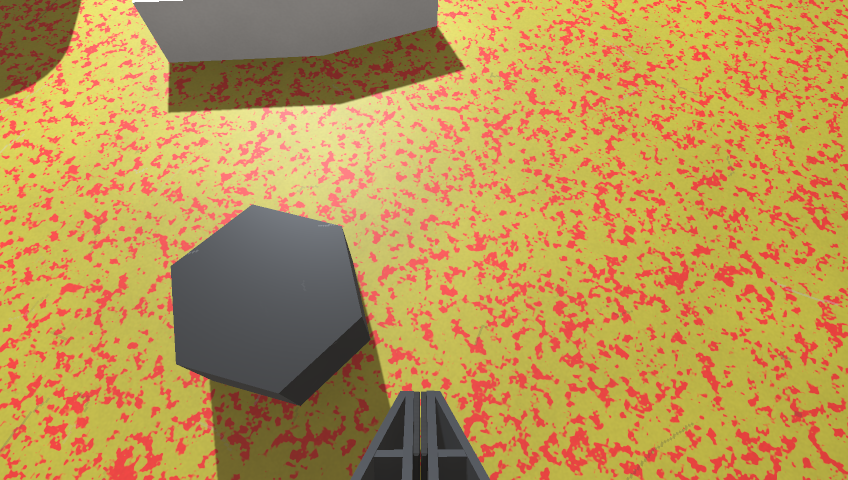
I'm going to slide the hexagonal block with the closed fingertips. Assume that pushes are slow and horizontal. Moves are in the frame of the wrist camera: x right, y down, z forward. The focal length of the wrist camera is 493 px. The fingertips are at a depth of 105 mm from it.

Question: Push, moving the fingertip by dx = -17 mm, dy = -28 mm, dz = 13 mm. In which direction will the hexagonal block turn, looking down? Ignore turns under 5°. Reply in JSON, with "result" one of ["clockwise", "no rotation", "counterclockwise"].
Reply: {"result": "counterclockwise"}

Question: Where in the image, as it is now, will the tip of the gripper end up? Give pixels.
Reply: [350, 280]

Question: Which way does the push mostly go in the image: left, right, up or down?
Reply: up

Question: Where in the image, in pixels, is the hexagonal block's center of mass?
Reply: [276, 305]
